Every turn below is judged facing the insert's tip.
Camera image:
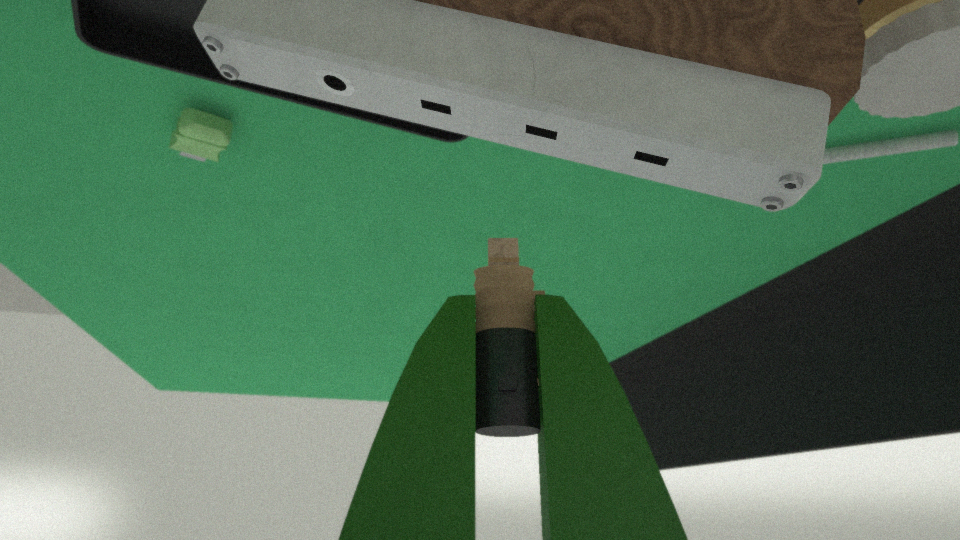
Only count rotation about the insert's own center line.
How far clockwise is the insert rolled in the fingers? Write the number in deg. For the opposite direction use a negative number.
1
